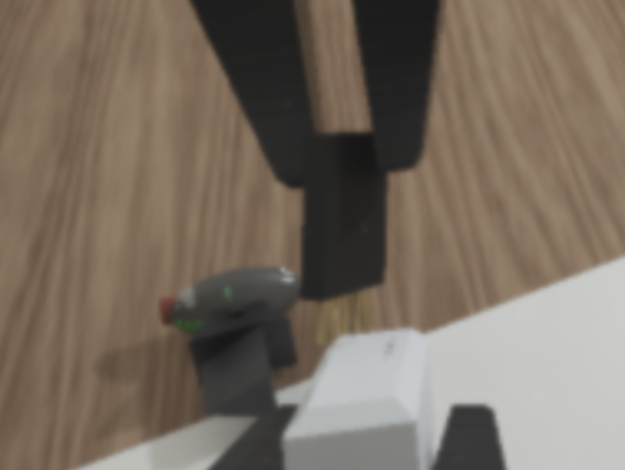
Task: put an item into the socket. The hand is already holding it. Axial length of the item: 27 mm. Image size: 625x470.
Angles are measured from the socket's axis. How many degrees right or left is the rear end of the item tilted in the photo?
6° right.
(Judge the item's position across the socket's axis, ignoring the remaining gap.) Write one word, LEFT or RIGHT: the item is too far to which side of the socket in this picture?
LEFT
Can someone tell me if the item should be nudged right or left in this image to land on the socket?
It should be nudged right.
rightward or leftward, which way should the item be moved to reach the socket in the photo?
rightward
